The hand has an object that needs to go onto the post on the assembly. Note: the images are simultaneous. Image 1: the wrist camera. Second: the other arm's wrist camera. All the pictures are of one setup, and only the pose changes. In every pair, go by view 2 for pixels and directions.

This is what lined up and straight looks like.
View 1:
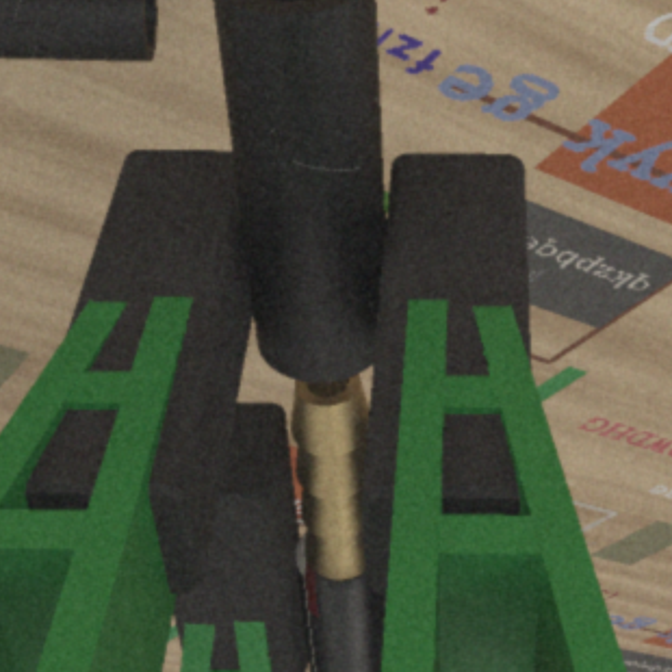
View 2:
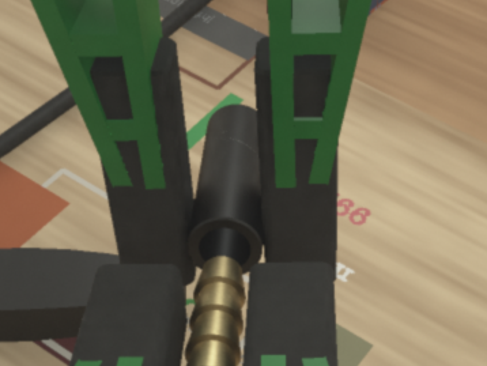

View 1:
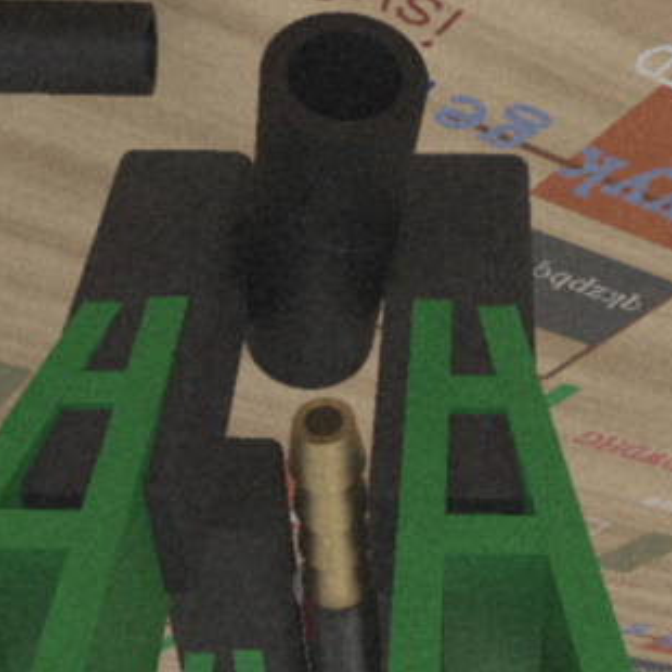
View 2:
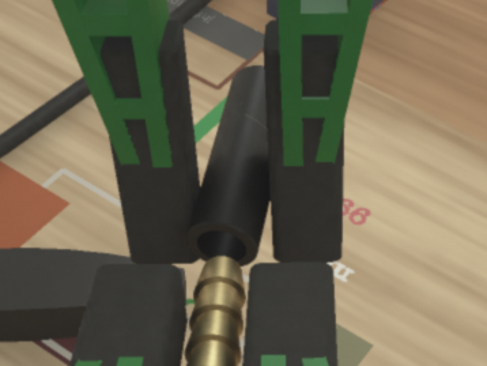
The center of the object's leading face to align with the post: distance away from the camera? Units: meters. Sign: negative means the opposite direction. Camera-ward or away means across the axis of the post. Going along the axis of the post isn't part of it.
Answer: -0.0022

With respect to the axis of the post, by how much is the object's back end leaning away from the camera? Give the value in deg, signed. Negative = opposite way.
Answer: -17

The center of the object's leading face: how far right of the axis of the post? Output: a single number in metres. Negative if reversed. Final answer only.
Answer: -0.0005

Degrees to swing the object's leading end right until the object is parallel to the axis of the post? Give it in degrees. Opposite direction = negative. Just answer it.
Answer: 6

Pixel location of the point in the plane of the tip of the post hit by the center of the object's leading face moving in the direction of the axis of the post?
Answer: x=217, y=283

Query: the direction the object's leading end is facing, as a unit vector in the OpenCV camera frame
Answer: [-0.14, 0.82, -0.55]

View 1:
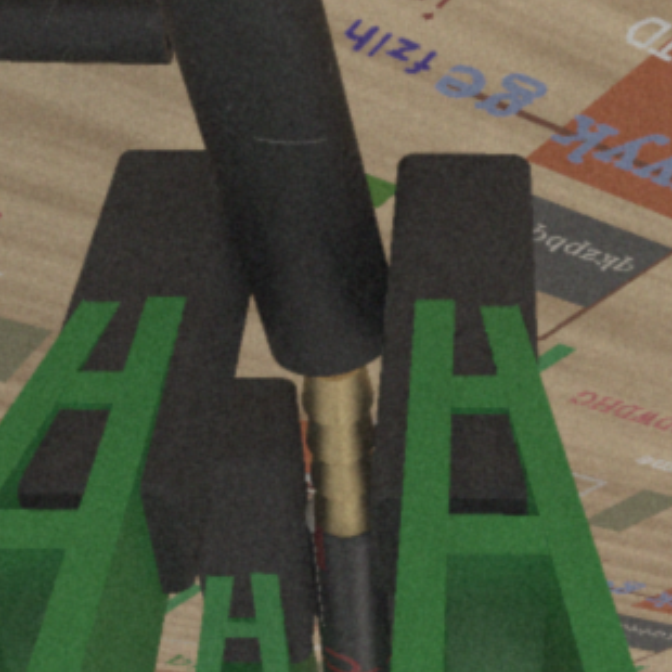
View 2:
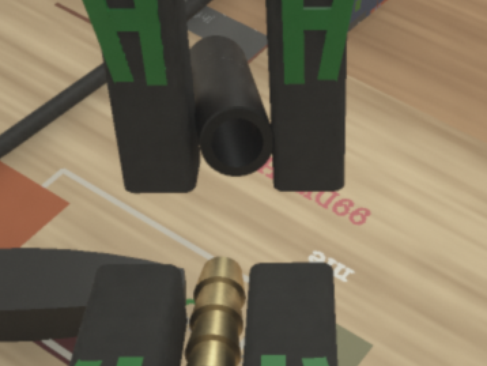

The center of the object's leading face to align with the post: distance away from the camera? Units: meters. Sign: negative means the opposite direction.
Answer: 0.0122

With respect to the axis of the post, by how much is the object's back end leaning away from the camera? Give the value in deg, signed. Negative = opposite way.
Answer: 8

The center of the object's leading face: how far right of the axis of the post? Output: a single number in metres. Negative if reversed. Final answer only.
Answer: 0.0001

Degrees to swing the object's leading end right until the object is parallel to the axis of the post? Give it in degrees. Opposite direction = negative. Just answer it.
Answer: -9

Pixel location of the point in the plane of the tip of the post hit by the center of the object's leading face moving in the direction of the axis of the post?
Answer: x=230, y=202

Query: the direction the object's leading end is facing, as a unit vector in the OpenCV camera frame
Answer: [0.19, 0.55, -0.81]
